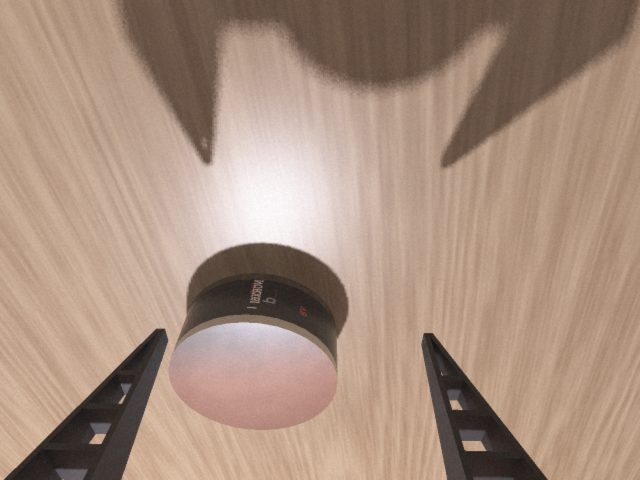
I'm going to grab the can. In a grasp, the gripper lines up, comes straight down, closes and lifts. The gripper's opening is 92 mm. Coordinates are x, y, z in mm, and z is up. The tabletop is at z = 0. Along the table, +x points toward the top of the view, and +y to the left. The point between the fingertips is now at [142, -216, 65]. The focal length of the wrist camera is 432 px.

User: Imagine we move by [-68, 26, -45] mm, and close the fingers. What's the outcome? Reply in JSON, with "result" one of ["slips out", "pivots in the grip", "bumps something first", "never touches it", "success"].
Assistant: {"result": "success"}

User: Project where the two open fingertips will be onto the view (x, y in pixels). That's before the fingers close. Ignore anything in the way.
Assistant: [170, 358] and [342, 361]
